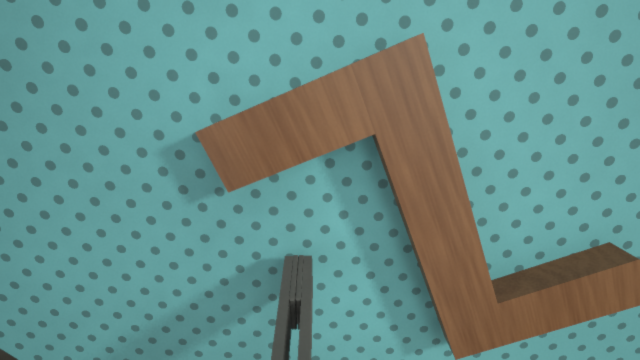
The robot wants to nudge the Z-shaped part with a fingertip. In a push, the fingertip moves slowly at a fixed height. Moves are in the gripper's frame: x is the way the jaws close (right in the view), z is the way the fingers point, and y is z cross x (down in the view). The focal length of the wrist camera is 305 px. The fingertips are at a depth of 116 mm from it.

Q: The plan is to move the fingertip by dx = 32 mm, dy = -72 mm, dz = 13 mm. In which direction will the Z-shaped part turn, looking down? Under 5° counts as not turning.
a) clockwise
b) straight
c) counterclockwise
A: a
